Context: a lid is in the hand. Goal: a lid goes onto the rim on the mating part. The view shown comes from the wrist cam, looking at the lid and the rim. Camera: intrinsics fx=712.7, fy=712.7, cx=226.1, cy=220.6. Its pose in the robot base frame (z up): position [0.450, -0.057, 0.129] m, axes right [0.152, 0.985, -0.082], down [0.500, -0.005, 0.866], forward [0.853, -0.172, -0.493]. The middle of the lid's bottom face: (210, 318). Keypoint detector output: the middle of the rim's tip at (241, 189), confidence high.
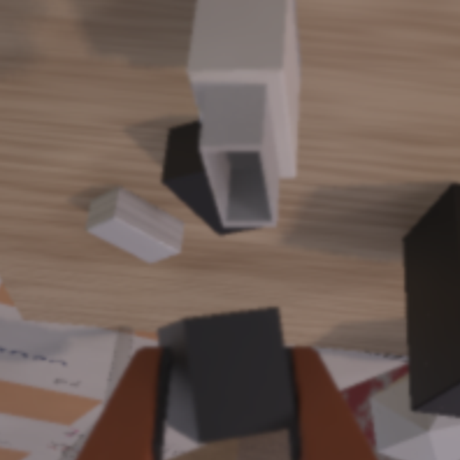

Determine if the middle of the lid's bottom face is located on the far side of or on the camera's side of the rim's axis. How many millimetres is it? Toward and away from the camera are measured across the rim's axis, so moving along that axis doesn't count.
Camera's side, 1.4 mm
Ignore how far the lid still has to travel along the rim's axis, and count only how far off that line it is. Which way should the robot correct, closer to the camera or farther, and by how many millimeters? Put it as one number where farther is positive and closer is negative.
+1.4 mm
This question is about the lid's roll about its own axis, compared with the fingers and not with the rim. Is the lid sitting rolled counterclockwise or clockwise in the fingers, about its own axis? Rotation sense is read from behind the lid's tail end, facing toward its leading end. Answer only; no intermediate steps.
Clockwise
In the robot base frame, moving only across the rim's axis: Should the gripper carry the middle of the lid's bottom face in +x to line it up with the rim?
Yes
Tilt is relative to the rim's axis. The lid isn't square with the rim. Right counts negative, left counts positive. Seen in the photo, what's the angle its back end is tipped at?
-13°
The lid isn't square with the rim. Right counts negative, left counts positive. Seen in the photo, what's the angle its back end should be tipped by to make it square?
13°
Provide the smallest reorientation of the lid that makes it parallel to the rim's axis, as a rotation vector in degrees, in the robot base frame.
[9, -22, 0]
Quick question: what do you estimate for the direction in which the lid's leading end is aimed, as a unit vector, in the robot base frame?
[-0.37, -0.15, -0.92]
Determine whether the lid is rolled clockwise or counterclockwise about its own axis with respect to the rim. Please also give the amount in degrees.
Clockwise, 21°
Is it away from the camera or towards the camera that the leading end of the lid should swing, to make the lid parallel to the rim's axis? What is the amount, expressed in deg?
Away, 20°
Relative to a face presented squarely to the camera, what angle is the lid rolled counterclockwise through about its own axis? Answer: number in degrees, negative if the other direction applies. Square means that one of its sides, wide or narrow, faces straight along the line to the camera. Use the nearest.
-12
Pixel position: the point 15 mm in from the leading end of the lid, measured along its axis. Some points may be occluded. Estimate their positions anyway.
(221, 401)
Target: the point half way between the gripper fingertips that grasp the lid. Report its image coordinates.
(226, 353)
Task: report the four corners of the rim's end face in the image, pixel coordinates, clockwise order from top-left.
(199, 146), (262, 144), (276, 226), (223, 226)
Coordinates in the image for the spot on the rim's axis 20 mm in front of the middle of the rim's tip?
(233, 277)
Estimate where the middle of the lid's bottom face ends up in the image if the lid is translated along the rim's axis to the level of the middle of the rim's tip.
(224, 184)
